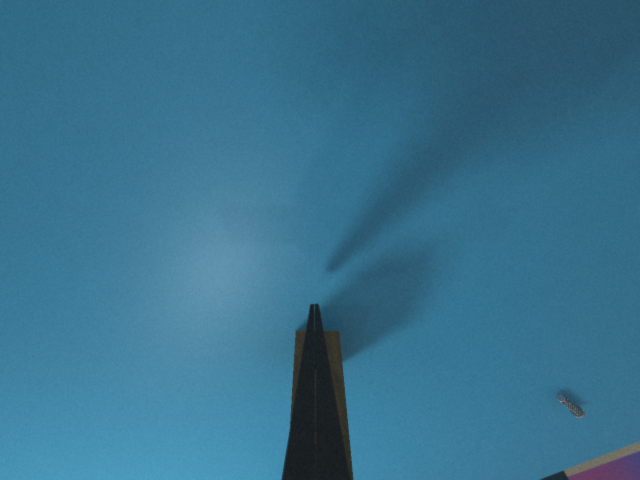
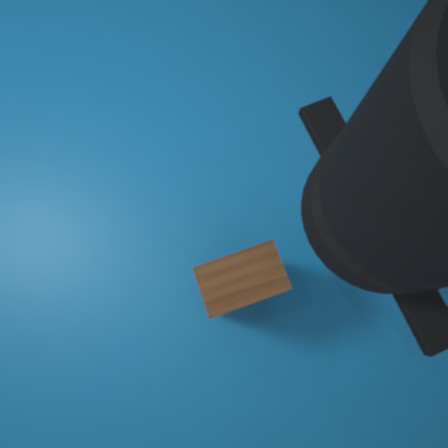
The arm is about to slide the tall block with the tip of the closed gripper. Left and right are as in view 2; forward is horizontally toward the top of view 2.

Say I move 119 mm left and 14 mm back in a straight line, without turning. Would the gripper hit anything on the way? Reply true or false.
true
